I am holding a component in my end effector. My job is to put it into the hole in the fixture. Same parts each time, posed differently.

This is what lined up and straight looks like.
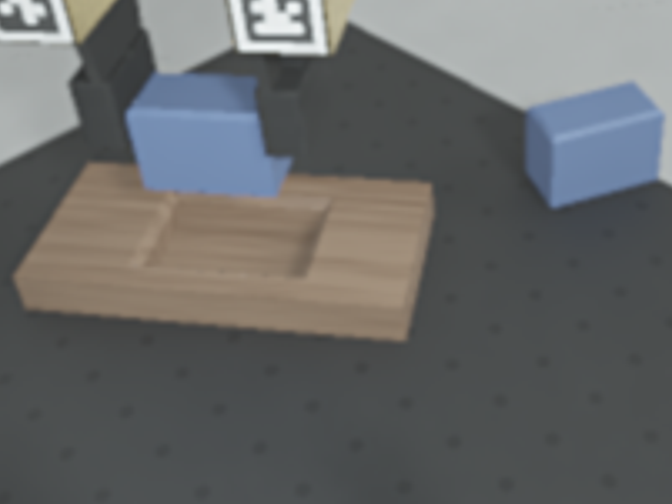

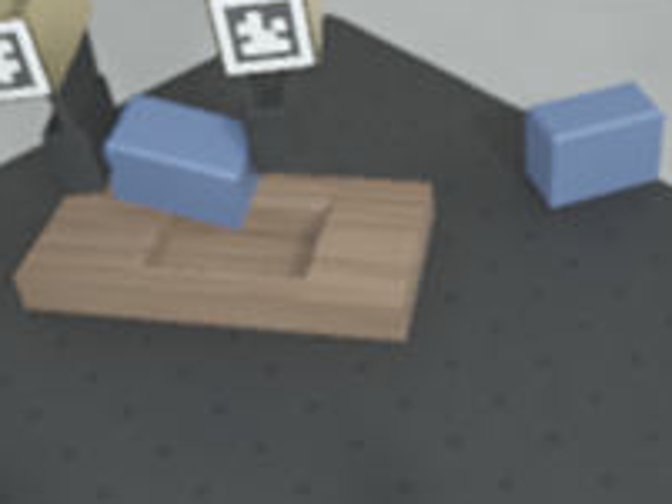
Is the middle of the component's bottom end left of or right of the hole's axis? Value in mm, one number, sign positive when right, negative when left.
-7.2
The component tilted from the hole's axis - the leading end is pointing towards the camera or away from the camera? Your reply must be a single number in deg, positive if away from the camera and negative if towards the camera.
18
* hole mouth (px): x=234, y=230
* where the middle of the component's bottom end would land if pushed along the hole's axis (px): x=196, y=217

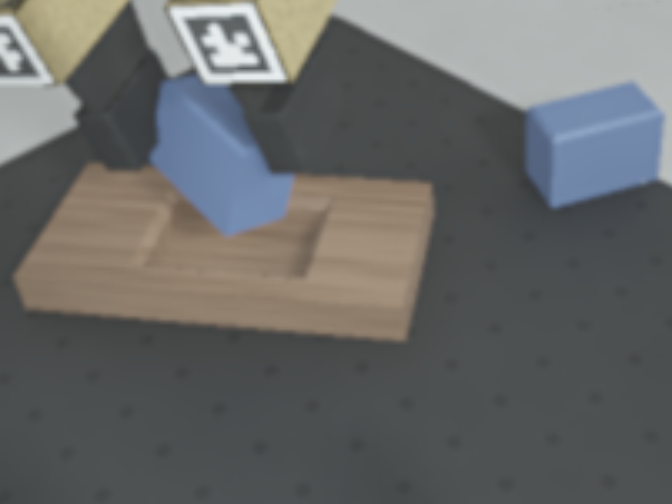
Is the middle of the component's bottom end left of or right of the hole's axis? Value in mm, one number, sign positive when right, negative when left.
-2.1
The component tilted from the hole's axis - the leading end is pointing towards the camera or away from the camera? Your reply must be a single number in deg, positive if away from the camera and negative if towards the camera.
-1
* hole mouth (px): x=234, y=230
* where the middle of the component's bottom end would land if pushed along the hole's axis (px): x=226, y=244

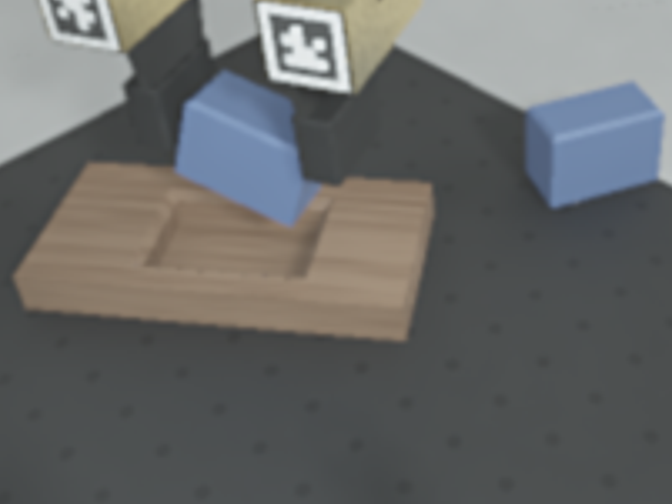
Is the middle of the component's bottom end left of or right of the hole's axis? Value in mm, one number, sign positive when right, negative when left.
5.0
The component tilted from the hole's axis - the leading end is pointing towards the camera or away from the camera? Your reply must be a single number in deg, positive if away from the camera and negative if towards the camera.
7
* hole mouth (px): x=234, y=230
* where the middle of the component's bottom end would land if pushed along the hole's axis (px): x=255, y=216

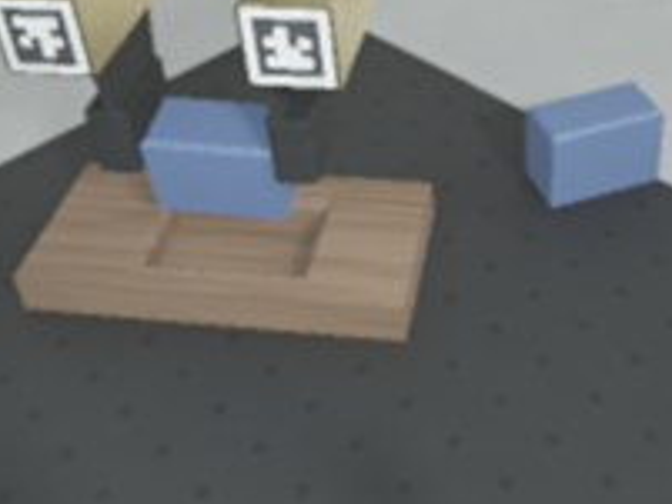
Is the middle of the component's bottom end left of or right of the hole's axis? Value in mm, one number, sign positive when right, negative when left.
1.6
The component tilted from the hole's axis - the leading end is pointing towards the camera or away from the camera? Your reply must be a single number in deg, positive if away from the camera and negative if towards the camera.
8
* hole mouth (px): x=234, y=230
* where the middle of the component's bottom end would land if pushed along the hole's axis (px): x=239, y=219

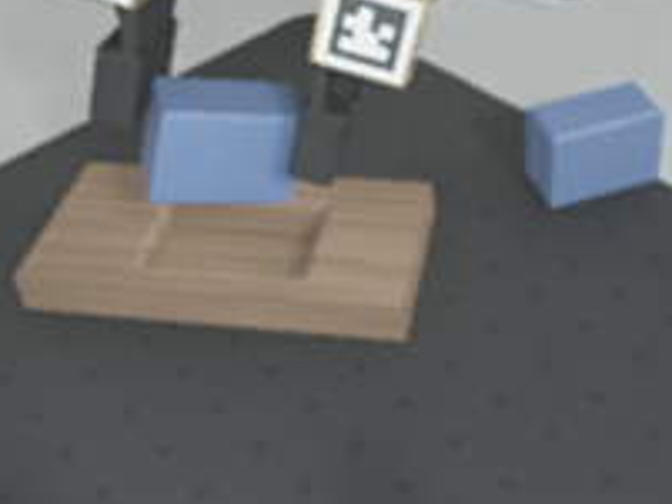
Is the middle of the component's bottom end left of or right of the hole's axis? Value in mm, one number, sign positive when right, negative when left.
-1.9
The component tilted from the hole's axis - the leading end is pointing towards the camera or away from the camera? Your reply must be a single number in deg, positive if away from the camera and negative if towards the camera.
-2
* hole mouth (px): x=234, y=230
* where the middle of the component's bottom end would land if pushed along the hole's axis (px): x=229, y=252

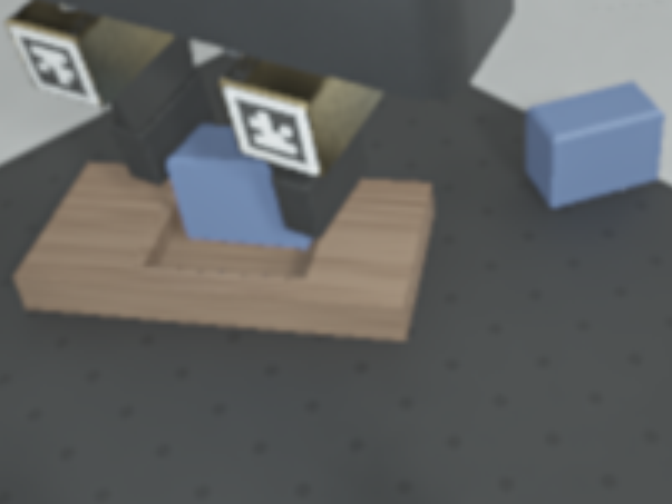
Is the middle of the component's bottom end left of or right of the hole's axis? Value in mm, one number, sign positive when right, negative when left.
6.0
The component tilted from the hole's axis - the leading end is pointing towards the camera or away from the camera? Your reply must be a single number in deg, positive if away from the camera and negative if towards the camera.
-8
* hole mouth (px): x=234, y=230
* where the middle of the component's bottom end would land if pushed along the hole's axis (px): x=264, y=236

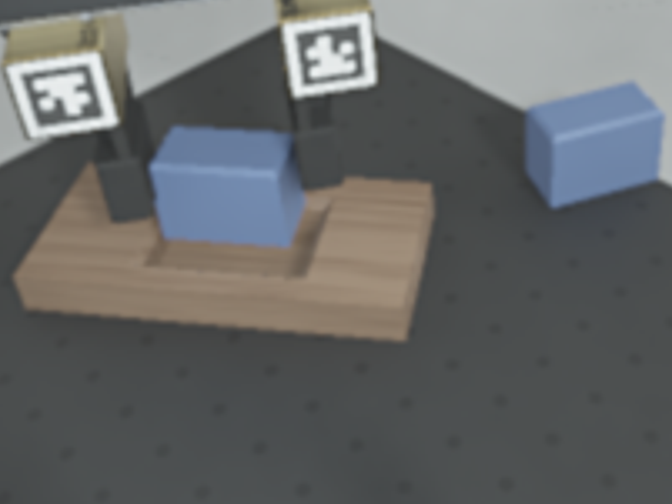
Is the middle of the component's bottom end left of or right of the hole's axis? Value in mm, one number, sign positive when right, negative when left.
1.0
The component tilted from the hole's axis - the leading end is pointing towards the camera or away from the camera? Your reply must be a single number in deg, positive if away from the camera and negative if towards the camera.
0
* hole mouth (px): x=234, y=230
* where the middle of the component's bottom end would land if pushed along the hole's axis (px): x=237, y=223
